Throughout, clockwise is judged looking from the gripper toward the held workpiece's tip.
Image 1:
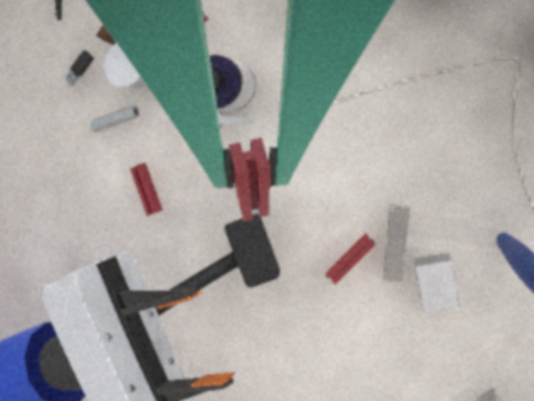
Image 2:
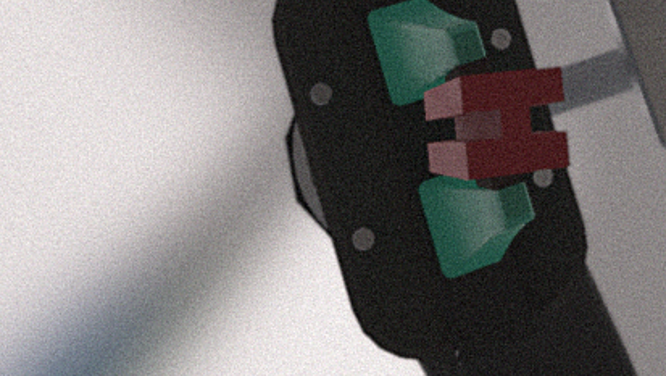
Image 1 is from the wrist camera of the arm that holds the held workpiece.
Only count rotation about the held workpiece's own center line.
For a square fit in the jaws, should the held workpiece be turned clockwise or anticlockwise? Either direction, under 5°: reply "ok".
Clockwise
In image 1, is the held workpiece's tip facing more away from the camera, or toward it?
Away
